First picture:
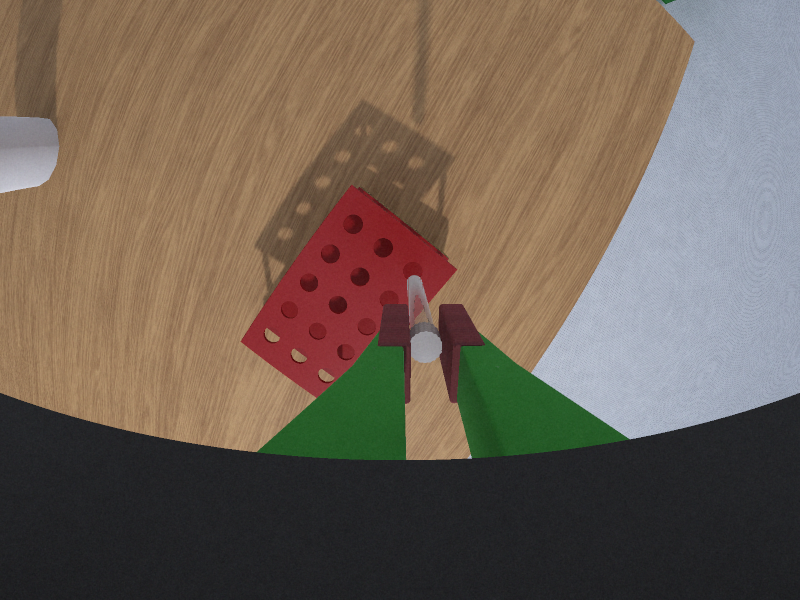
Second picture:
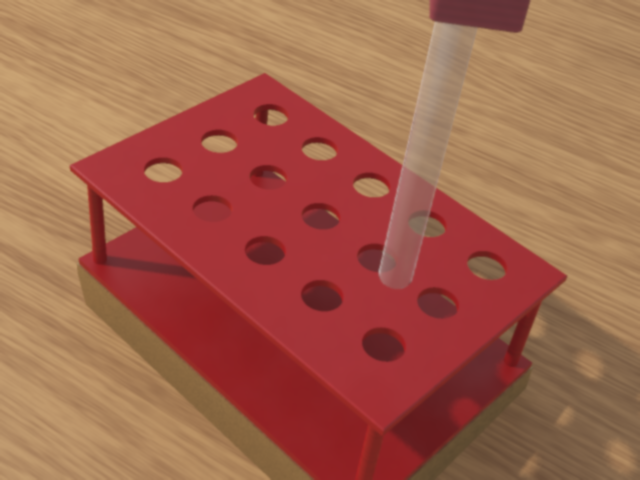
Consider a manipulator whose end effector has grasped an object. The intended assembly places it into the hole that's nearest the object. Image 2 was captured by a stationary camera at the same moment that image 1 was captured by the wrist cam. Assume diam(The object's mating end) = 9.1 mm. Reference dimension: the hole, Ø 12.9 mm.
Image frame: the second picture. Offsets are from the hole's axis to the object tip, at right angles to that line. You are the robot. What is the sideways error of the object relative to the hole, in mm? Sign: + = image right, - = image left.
-1 mm

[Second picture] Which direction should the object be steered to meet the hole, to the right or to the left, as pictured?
It should be steered to the right.
